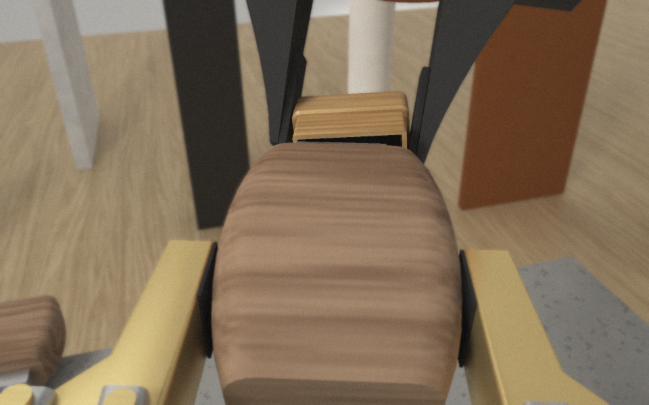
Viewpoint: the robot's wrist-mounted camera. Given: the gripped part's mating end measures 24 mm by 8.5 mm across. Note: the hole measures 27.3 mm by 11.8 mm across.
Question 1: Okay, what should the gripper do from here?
Tilt the gripped part's back end 13° nearer to the camera, pivoting on its tip. Roll it 6° anticlockwise, as seen from its back end. Move the gripped part 2.6 mm to the right and 1.3 mm further from the camera. Then guide it straight in.
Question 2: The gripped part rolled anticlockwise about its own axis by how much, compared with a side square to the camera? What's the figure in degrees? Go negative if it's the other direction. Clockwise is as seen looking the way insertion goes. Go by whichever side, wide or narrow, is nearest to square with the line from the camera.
0
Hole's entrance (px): (350, 157)
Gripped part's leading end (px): (340, 154)
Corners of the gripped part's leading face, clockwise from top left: (296, 141), (385, 143), (383, 166), (297, 164)
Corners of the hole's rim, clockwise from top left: (297, 139), (401, 134), (402, 174), (301, 178)
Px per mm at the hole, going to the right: 3.8
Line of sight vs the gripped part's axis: 41°
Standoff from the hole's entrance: 1.3 mm
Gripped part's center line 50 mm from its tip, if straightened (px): (330, 276)
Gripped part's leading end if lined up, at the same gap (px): (350, 159)
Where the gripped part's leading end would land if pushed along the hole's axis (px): (340, 152)
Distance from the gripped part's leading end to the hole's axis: 2.9 mm
